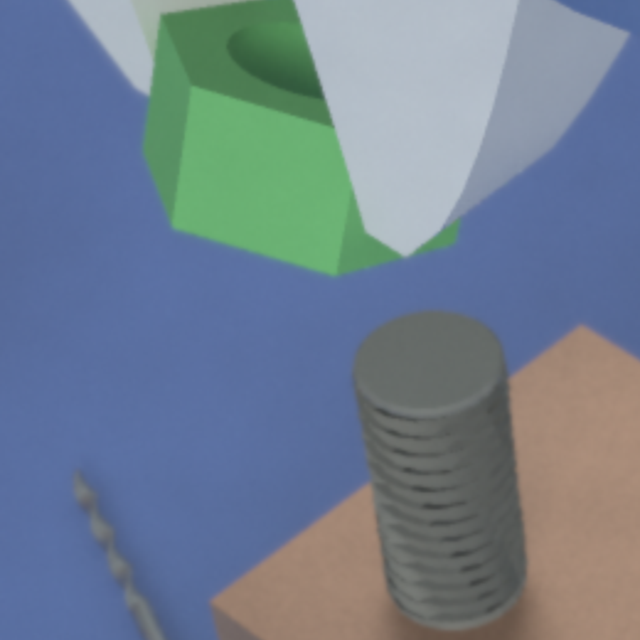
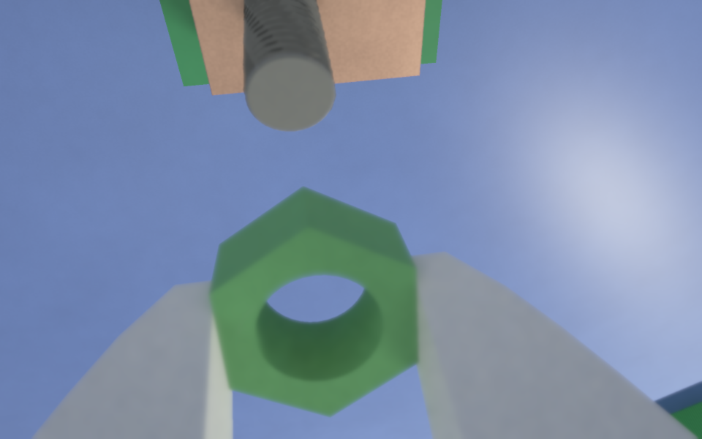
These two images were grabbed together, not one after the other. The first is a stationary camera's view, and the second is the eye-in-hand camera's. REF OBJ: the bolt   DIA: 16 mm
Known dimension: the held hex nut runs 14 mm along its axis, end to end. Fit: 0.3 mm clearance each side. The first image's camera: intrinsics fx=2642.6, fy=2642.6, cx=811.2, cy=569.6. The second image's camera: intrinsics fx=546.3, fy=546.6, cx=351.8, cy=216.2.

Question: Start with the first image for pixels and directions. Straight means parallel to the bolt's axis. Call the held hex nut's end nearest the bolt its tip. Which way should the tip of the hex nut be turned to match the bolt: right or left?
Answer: Right

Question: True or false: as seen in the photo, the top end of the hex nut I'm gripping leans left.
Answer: False

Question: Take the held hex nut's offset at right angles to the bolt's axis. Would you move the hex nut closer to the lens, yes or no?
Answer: No

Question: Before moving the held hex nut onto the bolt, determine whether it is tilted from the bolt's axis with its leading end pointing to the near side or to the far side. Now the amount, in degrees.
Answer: 13° to the near side

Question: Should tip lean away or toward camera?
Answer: away
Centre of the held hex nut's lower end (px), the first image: (298, 200)
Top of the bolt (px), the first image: (428, 358)
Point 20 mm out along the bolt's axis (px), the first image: (408, 206)
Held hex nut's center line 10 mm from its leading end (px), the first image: (315, 99)
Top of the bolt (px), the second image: (290, 96)
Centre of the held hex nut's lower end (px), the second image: (313, 276)
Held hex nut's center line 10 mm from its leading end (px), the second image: (318, 314)
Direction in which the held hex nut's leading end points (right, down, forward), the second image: [-0.12, -0.41, 0.90]
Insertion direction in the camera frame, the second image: [-0.14, -0.71, 0.69]
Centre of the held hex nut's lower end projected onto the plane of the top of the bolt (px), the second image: (299, 154)
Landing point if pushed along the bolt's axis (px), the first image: (337, 427)
